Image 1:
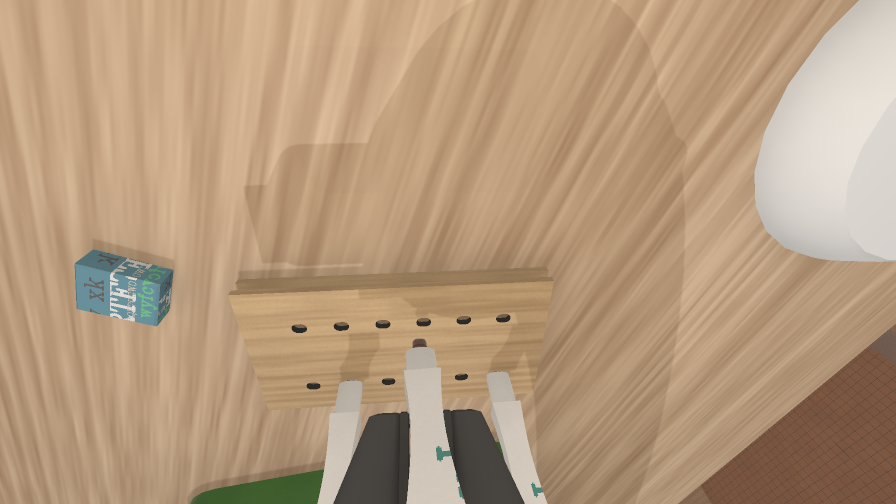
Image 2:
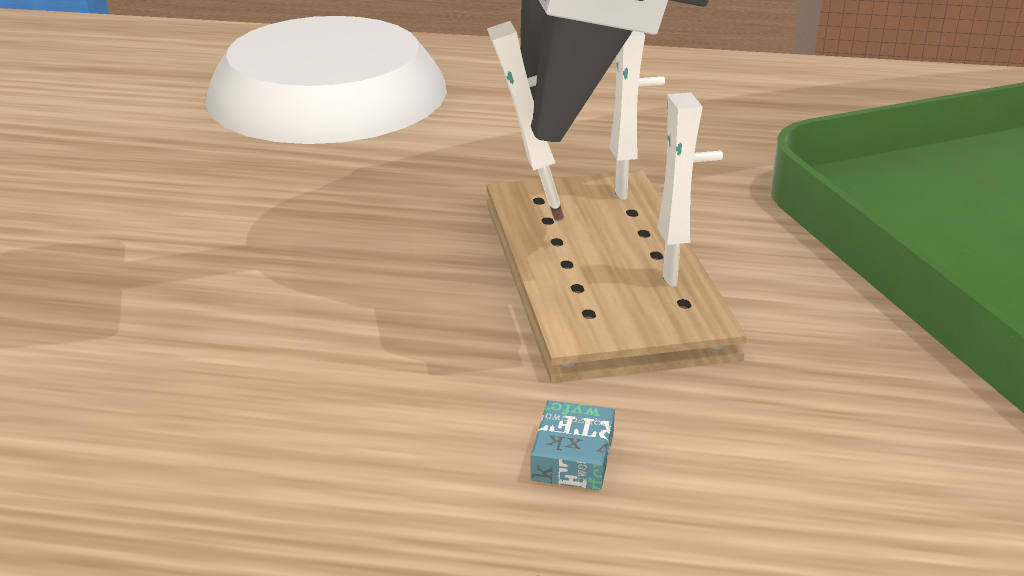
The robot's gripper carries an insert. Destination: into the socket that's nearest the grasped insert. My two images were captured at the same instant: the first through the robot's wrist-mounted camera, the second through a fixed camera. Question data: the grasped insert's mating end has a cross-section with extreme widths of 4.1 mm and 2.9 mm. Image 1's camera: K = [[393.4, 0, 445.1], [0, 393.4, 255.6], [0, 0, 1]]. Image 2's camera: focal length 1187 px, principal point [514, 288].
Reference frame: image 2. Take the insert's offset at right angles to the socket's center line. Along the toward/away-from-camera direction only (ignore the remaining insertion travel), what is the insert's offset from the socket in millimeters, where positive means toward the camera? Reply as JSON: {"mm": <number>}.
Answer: {"mm": 1.6}
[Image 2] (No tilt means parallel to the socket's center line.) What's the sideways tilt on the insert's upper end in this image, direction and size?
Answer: Left, 16°
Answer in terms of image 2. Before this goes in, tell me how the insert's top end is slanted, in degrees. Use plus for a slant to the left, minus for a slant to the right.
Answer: +16°
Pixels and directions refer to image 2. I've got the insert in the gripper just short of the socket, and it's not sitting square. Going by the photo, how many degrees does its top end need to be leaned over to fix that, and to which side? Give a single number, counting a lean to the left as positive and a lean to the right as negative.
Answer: -16°
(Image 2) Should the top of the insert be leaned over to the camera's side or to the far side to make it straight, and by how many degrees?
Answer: To the far side, 2 degrees.
